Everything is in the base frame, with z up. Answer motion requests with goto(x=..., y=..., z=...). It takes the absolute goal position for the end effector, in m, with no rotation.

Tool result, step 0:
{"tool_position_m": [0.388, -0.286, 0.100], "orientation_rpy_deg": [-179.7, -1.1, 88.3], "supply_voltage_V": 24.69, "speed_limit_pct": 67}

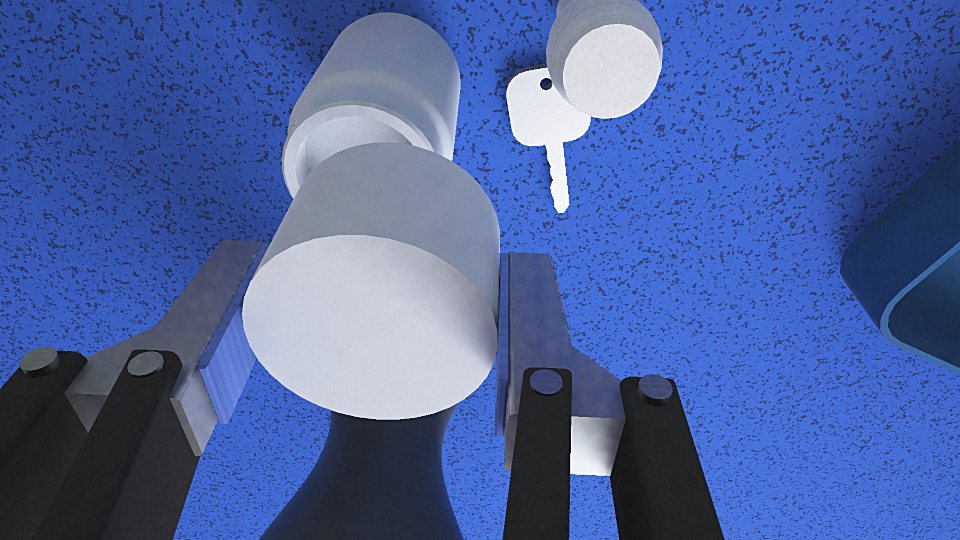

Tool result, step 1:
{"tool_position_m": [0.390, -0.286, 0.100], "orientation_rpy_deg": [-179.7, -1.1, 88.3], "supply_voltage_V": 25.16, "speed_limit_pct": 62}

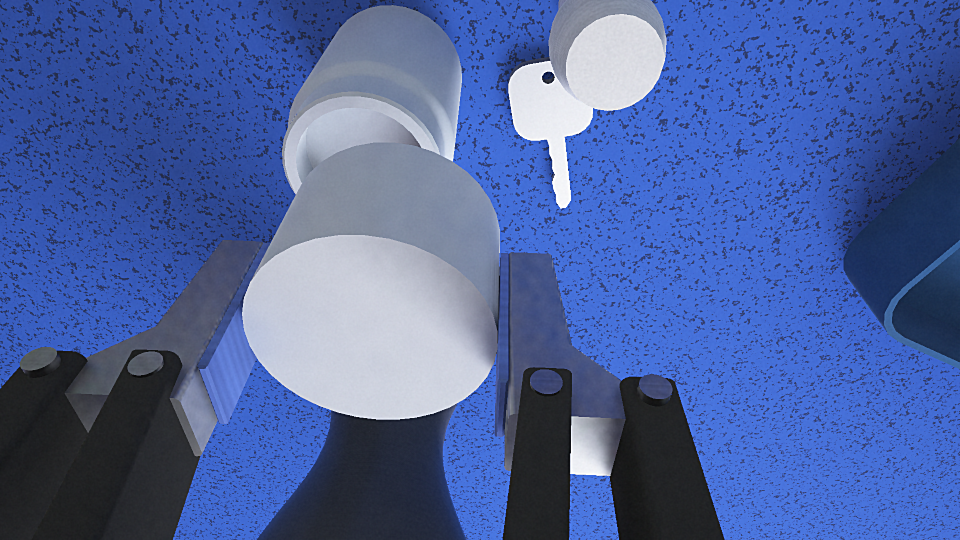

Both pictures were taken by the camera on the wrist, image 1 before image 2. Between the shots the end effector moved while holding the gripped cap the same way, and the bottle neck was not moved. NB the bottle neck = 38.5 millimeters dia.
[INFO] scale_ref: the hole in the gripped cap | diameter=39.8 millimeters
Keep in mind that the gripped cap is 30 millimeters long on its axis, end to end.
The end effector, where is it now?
[0.390, -0.286, 0.100]

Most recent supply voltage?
25.16 V

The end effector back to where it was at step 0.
goto(x=0.388, y=-0.286, z=0.100)

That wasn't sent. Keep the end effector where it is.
goto(x=0.390, y=-0.286, z=0.100)
